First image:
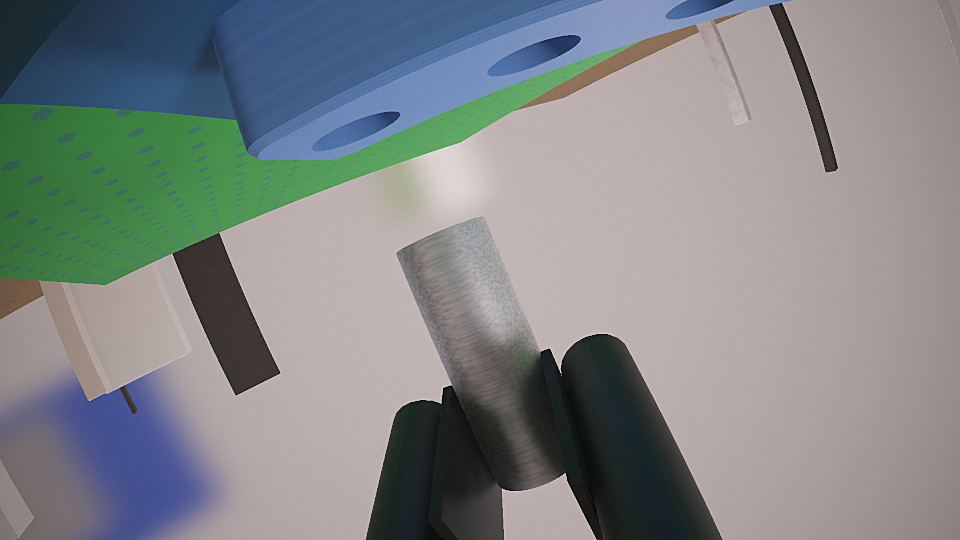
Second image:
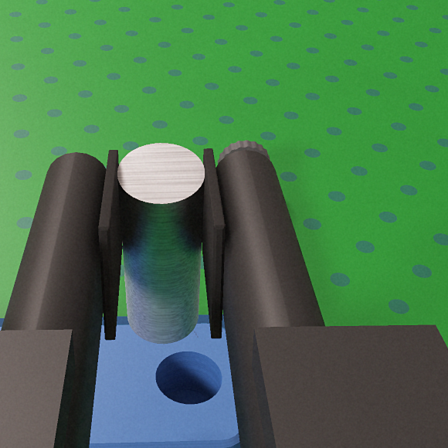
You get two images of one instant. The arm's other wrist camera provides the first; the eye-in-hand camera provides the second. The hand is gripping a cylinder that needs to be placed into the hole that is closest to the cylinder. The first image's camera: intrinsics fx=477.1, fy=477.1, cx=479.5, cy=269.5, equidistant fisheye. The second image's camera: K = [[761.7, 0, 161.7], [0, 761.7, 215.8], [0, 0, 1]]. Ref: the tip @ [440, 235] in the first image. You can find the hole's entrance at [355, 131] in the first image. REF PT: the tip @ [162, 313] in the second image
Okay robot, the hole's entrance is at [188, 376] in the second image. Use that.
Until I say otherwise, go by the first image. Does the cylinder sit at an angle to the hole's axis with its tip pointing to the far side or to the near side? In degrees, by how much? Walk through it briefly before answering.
If it were straight, the cylinder would be seen about 93° from end-on
It's seen about 85° from end-on
Its back end leans 93 - 85 = 8° to the near side, so its tip points to the far side
Answer: Far side, 8°

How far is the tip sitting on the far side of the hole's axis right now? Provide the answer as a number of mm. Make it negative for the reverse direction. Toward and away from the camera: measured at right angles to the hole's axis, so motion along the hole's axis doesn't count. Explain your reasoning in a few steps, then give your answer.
The first image: tip at [440, 235], hole at [355, 131]
The second image: tip at [162, 313], hole at [188, 376]
Let g be the gap along the axis, d the offset away from the first image's camera, and s the offset to the right in the first image
s ≈ 7.3 mm
In the first image it looks 22.6 mm out along the axis: 0.98 g + 0.21 d - 0.01 s = 22.6
In the second image it looks 14.4 mm out along the axis: 0.63 g + 0.77 d + 0.11 s = 14.4
Solving: g = 23.5 mm, d = -1.5 mm
Answer: -1.5

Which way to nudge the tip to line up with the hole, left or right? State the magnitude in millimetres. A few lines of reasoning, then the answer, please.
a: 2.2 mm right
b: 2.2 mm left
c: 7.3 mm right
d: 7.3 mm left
Tip at [440, 235], hole at [355, 131]
Gap along the axis ≈ 23.5 mm
Pushed straight in, it lands at [392, 115]
Its miss has a component of 40.3 px right
Scale that way ≈ 5.53 px/mm
Offset = 40.3 / 5.53 = 7.3 mm
Answer: d
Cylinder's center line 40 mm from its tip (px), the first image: [524, 433]
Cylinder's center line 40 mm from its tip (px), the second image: [161, 198]
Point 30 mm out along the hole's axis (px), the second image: [195, 295]
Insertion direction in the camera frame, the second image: [-0.03, 0.77, 0.63]
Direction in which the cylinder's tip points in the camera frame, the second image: [0.01, 0.68, 0.73]
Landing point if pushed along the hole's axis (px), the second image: [160, 376]
